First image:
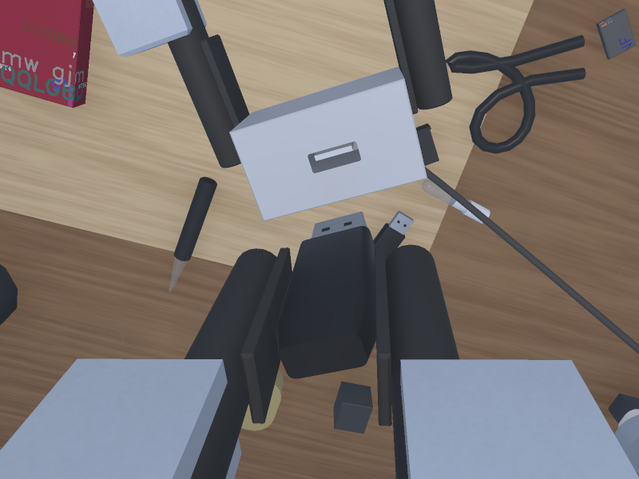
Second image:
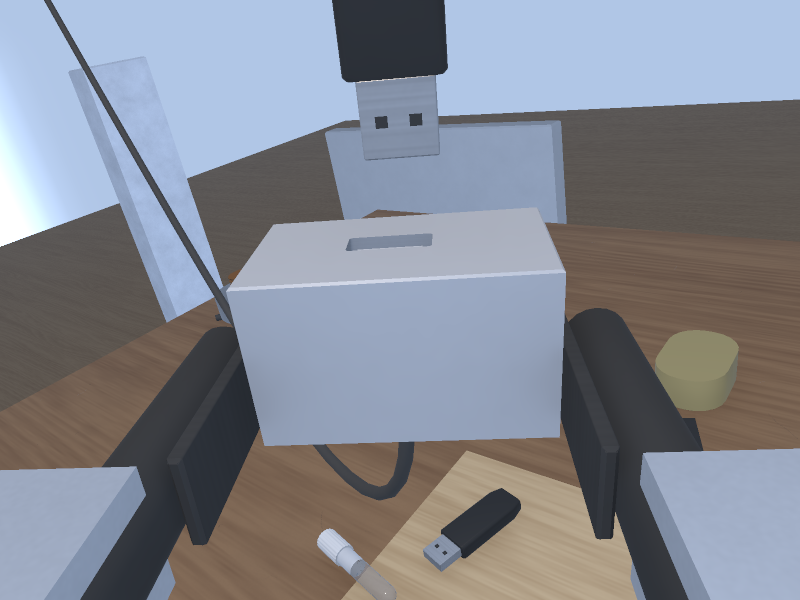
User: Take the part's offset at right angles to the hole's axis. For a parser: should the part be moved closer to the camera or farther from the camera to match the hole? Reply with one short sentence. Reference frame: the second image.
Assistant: It should be moved closer to the camera.
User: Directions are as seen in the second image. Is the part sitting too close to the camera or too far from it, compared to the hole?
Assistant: Too far
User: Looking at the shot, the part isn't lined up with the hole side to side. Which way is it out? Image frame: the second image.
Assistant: Right
